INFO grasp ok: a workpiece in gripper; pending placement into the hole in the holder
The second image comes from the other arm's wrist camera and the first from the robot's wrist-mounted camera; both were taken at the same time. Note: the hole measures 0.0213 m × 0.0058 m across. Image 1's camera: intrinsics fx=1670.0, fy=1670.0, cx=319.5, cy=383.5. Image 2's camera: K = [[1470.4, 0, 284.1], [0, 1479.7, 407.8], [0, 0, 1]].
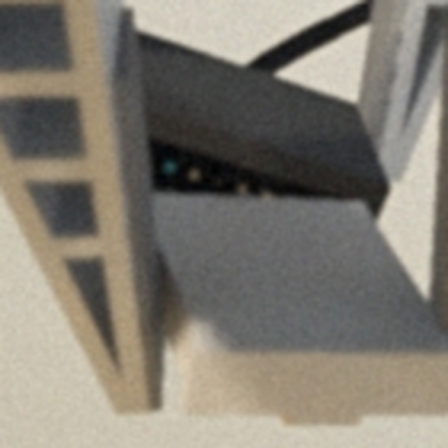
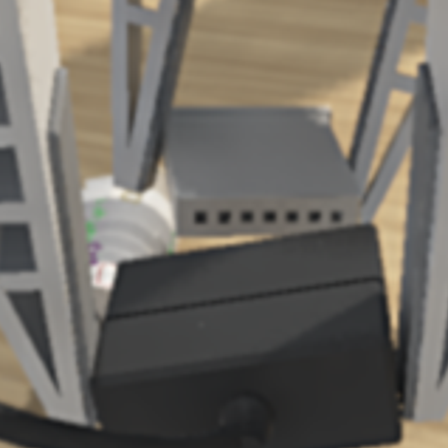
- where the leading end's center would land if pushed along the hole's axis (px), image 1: [236, 170]
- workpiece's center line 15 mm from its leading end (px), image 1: [289, 301]
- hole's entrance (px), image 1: [244, 196]

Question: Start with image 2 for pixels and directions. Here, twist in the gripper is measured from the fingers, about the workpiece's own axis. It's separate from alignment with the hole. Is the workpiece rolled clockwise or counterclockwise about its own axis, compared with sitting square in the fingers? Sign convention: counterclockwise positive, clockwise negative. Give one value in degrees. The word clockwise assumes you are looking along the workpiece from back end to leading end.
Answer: -10
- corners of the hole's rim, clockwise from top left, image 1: [149, 135], [356, 202], [334, 253], [129, 189]
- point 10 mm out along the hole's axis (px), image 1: [254, 238]

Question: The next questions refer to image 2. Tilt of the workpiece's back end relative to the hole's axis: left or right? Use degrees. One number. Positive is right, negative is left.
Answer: -8
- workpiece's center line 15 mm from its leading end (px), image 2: [254, 166]

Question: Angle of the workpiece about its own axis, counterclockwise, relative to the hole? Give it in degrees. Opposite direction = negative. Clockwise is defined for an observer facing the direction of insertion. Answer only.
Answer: +13

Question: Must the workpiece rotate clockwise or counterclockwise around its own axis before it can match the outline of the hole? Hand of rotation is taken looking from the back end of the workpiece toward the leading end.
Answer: clockwise
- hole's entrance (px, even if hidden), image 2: [254, 290]

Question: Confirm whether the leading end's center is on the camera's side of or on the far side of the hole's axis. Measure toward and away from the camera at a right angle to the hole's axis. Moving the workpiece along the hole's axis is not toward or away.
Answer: camera's side

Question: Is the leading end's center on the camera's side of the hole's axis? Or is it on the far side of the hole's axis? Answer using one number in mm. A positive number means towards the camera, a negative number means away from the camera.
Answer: +2.6
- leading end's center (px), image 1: [247, 221]
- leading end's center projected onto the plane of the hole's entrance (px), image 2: [267, 268]
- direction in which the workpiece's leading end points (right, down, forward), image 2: [0.13, 0.51, -0.85]
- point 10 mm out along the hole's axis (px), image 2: [257, 247]
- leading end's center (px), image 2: [269, 217]
